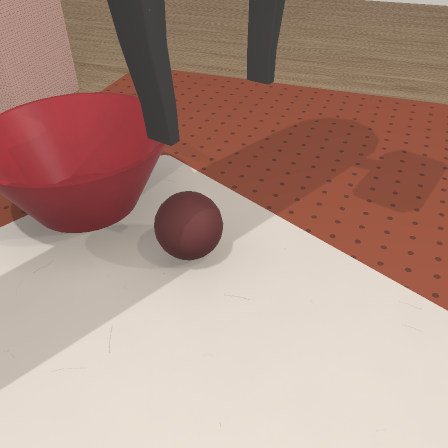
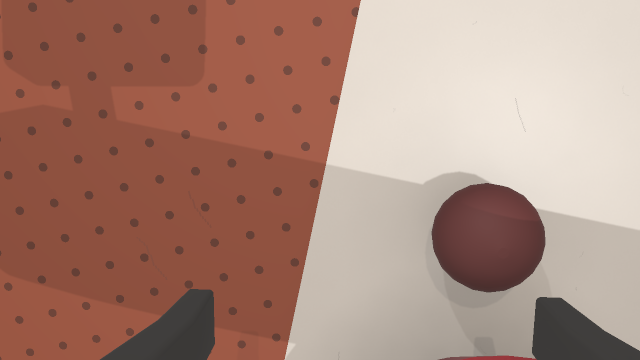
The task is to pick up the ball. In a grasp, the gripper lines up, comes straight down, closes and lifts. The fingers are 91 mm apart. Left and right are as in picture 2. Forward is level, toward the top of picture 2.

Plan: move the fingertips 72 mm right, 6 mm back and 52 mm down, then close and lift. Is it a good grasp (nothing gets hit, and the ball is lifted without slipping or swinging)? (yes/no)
no

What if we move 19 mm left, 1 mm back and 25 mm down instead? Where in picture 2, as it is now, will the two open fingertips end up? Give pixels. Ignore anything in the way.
(177, 288) and (448, 294)

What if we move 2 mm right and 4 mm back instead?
(221, 330) and (540, 338)

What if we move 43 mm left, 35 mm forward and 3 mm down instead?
(62, 195) and (380, 200)

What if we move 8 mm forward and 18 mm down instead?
(226, 270) and (514, 276)

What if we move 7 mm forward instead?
(213, 296) and (535, 303)

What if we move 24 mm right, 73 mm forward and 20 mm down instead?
(299, 64) and (606, 66)

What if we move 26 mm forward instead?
(211, 230) and (540, 236)
